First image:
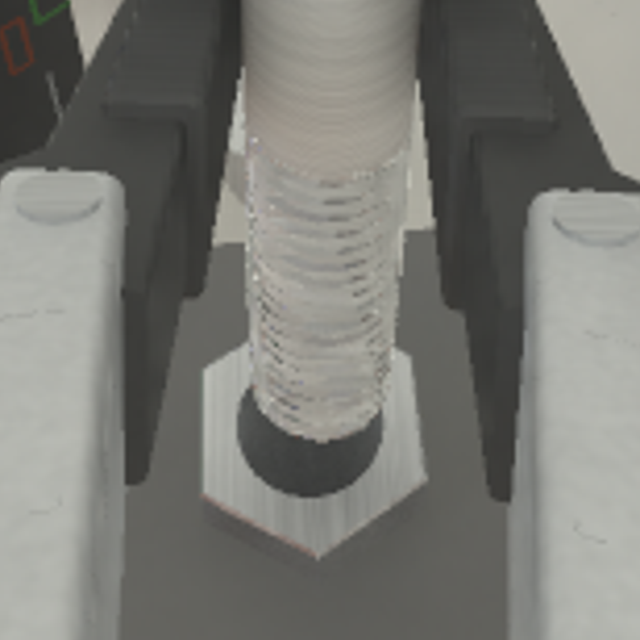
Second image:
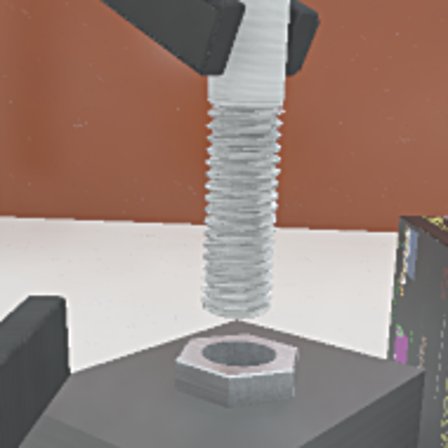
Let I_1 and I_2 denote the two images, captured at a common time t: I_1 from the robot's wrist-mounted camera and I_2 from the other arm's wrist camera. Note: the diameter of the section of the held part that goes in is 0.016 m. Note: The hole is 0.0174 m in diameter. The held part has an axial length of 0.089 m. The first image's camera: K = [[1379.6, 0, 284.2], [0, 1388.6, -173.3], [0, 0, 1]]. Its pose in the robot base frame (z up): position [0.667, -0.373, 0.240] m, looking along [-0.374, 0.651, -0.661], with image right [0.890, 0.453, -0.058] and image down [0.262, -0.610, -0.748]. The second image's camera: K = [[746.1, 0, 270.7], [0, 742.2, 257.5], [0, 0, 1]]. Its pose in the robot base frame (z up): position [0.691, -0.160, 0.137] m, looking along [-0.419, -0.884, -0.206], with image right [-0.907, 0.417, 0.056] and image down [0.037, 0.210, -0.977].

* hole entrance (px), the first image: (309, 421)
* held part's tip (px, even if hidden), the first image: (320, 375)
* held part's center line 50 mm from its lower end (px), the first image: (329, 77)
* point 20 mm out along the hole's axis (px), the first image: (301, 335)
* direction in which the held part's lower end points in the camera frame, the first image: [0.00, 0.78, 0.63]
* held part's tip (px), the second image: (236, 306)
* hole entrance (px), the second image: (239, 353)
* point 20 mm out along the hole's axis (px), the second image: (243, 268)
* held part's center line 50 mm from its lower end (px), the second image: (247, 78)
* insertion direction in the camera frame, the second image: [-0.06, 0.98, 0.21]
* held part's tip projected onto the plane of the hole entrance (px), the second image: (233, 354)
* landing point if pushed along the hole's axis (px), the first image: (324, 422)
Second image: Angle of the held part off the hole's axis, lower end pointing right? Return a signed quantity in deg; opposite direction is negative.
0
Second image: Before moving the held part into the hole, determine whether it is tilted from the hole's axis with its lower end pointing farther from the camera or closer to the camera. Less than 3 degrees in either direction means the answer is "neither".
farther
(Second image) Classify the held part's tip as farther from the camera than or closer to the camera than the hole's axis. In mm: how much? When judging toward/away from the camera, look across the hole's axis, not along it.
closer, 1 mm
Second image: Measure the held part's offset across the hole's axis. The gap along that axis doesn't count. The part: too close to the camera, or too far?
Too close
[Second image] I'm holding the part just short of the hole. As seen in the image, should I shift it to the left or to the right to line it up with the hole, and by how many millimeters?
To the right, 1 mm
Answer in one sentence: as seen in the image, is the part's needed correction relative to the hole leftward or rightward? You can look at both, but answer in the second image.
Its needed correction is rightward.
